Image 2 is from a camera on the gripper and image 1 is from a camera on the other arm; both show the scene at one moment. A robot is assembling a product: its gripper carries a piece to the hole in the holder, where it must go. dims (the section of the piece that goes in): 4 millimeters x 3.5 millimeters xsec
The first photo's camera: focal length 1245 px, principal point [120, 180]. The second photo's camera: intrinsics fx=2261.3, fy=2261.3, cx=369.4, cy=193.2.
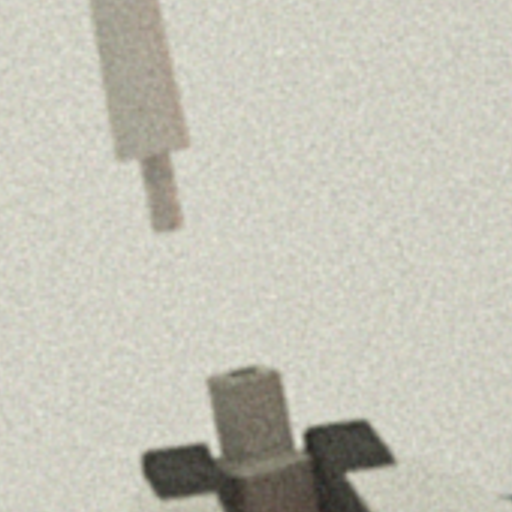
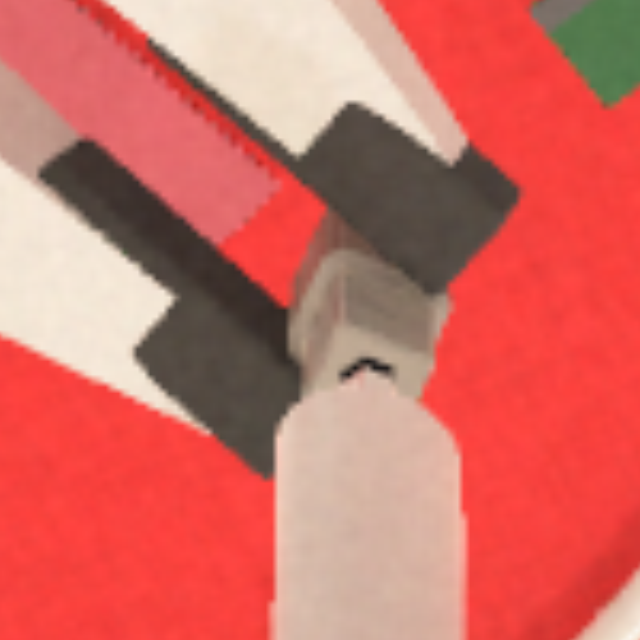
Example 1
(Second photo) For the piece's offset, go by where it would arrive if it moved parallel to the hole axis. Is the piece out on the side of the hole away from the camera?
No

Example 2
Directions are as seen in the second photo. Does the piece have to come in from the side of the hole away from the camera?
No
